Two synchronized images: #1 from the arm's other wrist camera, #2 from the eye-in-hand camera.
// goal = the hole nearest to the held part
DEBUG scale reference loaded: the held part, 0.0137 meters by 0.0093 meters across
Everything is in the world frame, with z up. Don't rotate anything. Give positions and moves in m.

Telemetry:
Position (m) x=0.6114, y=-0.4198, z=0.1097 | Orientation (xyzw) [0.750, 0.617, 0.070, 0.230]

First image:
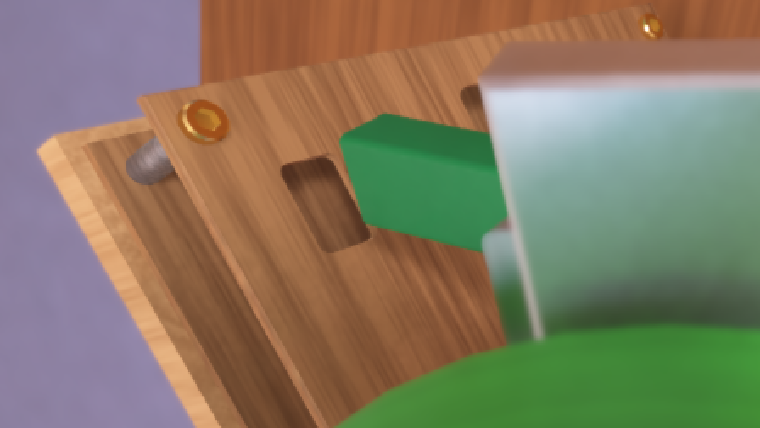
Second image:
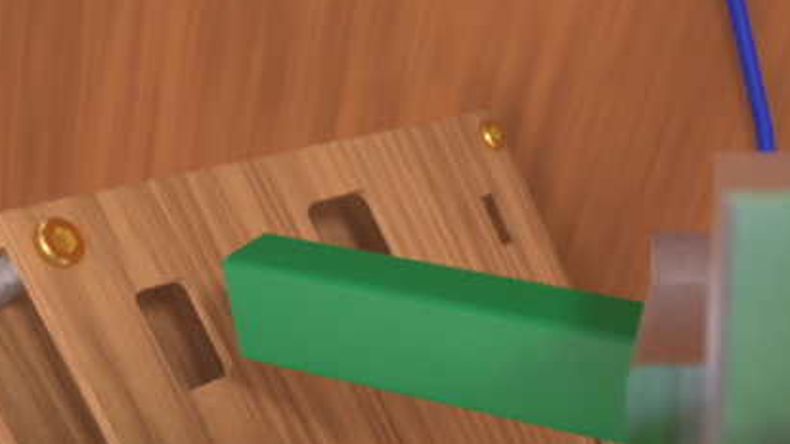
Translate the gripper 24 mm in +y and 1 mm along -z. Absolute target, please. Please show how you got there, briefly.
Now at x=0.6114, y=-0.4198, z=0.1097
Move by x=0.0000, y=0.0240, z=-0.0010
x: 0.6114 + 0.0000 = 0.6114
y: -0.4198 + 0.0240 = -0.3958
z: 0.1097 - 0.0010 = 0.1087
So: x=0.6114, y=-0.3958, z=0.1087
